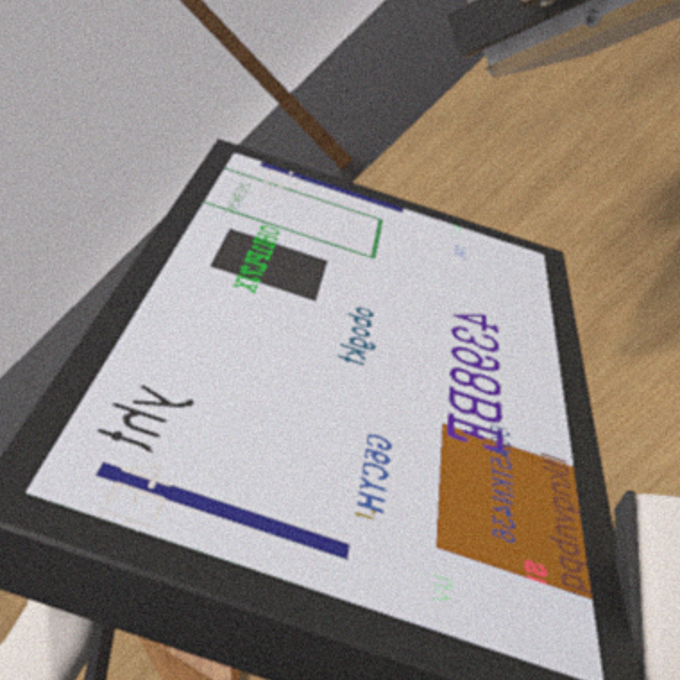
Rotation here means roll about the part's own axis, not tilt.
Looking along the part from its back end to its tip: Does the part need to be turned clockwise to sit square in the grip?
No
